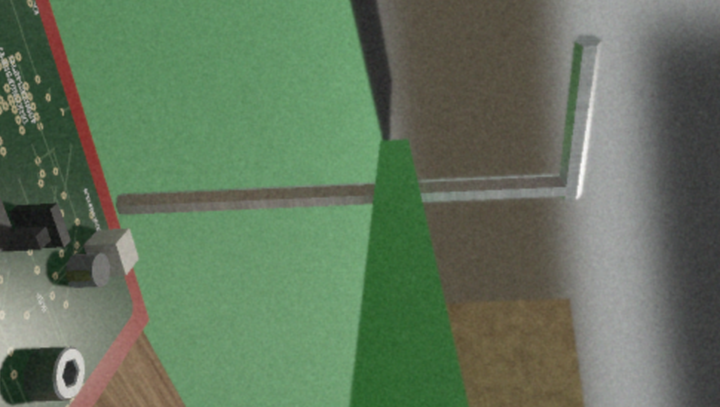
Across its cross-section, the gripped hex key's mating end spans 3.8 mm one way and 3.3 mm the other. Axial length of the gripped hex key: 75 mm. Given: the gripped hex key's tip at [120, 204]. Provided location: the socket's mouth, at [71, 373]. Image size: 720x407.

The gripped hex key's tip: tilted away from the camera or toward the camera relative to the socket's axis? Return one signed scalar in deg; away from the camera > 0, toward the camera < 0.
-4
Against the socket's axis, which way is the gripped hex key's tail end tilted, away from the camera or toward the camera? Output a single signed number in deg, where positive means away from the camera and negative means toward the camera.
4
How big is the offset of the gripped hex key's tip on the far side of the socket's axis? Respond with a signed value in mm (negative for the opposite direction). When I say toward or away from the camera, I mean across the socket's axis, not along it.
-6
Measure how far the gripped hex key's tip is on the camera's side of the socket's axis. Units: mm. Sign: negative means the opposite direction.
6
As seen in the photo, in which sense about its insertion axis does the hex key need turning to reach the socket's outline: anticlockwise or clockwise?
clockwise
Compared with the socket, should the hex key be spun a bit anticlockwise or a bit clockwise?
clockwise
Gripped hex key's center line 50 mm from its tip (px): [423, 190]
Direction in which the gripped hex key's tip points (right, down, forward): [-1.00, 0.04, 0.04]
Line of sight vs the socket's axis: 58 degrees
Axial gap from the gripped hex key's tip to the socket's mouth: 12 mm
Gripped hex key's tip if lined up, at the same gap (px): [137, 371]
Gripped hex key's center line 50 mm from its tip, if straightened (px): [422, 186]
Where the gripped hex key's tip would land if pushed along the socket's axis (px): [52, 208]
